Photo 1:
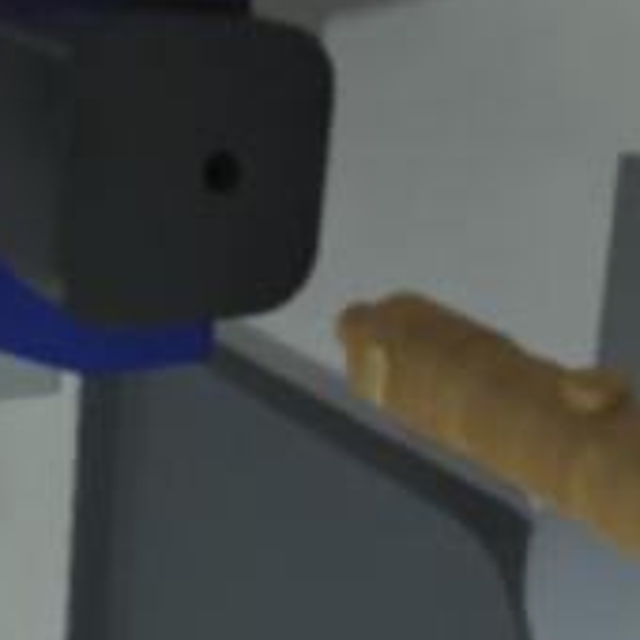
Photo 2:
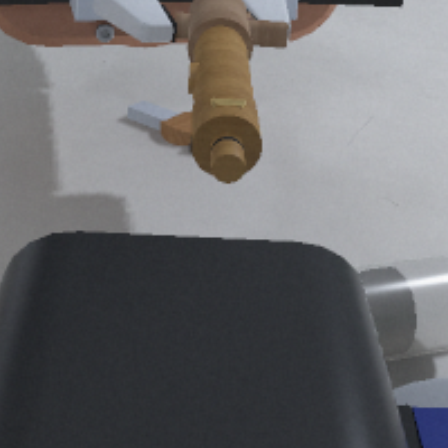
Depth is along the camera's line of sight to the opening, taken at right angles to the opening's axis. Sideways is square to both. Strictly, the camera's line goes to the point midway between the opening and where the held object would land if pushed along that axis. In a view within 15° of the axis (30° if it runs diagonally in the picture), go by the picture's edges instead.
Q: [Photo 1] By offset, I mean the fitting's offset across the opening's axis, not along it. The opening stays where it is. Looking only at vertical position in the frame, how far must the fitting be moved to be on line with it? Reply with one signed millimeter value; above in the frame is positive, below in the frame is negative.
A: +8 mm
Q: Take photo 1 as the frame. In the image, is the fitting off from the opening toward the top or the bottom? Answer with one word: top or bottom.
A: bottom
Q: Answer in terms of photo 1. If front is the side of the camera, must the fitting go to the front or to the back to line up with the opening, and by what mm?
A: To the back, 2 mm.
